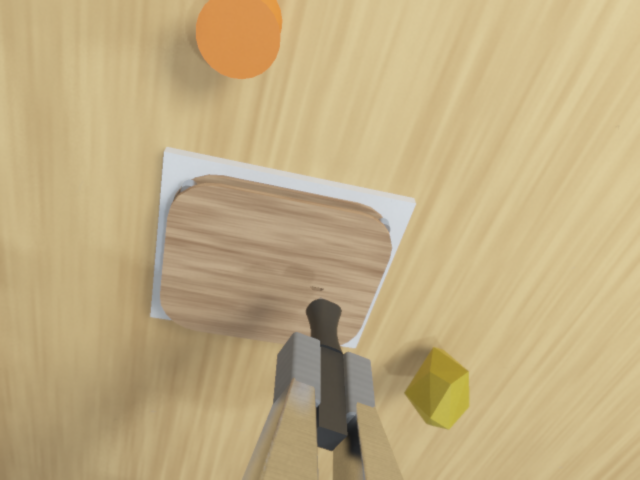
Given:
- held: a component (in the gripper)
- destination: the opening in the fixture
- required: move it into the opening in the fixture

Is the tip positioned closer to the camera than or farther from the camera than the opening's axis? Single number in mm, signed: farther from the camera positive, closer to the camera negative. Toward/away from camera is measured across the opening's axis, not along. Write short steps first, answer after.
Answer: Tip at (323, 299), opening at (316, 289)
Gap along the axis ≈ 19.1 mm
Pushed straight in, it lands at (321, 262)
Its miss has a component of 26.3 px closer to the camera
Scale that way ≈ 2.16 px/mm
Offset = 26.3 / 2.16 = 12.2 mm
So: -12.2

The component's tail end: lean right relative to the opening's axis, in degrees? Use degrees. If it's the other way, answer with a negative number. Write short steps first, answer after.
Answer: Tip at (323, 299)
50 mm back along its center line: (325, 438)
If it were straight, that would be at (331, 439)
The difference has a component of 5.4 px left
At about 4.16 px/mm, that's 5.4 / 4.16 = 1.3 mm
Its tail end leans asin(1.3 / 50) = 1° that way, so its tip points right
So: -1
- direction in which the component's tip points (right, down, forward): [0.00, -0.57, 0.82]
